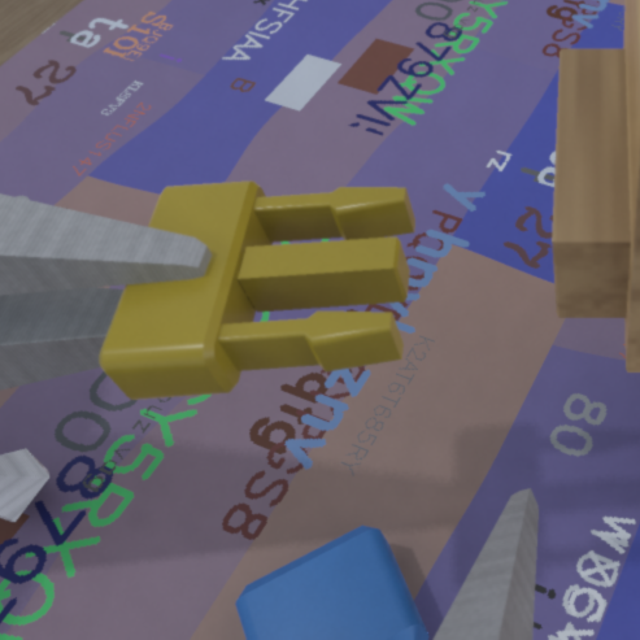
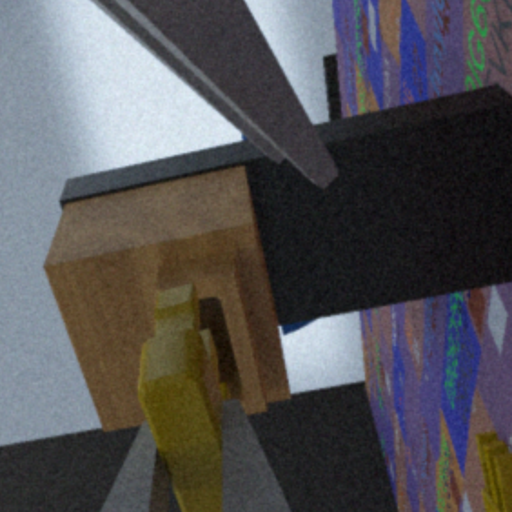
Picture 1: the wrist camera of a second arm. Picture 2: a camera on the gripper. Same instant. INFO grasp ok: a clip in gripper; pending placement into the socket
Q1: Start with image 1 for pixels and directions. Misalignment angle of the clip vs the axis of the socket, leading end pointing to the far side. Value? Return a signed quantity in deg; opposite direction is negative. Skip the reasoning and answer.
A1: +1
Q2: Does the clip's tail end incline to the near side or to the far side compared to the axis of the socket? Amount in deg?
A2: near side, 1°
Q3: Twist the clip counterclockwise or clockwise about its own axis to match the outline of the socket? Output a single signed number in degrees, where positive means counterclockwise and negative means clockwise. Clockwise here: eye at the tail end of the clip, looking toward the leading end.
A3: -3
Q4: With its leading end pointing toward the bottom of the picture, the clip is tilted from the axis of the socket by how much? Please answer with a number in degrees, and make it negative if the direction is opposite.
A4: -4
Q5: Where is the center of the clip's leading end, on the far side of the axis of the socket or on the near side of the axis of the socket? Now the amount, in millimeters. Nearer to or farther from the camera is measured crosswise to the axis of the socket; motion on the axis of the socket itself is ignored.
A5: near side, 12.9 mm
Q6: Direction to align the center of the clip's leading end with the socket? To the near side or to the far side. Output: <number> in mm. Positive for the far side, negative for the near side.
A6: +12.9
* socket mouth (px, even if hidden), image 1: [558, 178]
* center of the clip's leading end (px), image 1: [403, 269]
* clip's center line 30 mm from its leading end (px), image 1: [202, 283]
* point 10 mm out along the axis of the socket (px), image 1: [497, 178]
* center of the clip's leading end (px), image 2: [194, 344]
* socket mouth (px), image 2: [214, 353]
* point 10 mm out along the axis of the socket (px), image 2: [215, 378]
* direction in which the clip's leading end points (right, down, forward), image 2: [0.01, -0.39, 0.92]
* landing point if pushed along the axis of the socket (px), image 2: [194, 288]
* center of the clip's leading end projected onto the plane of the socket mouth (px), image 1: [554, 269]
